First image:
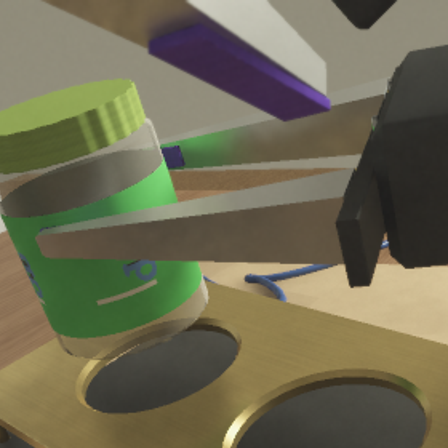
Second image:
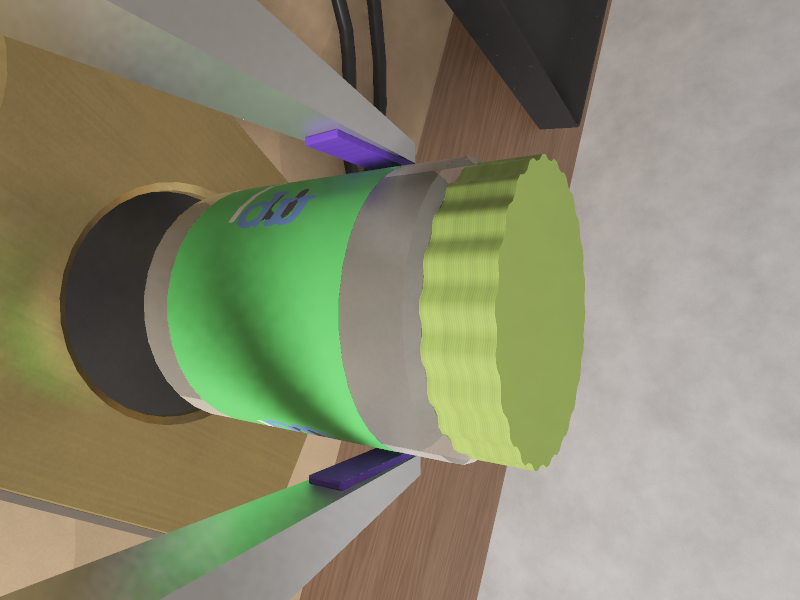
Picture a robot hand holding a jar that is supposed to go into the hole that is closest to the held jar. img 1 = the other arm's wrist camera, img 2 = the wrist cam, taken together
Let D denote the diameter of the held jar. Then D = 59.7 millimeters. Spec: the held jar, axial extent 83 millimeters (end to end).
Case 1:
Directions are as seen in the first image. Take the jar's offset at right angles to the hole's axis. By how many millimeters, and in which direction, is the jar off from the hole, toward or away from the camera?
1.3 mm away from the camera

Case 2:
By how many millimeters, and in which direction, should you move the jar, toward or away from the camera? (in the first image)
1.3 mm toward the camera

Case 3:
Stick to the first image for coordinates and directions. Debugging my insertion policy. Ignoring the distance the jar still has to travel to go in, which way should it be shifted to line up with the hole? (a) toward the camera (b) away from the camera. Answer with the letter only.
a

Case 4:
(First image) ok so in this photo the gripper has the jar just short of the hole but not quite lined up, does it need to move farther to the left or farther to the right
farther to the right

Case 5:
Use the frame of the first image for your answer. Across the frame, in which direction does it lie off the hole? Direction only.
left
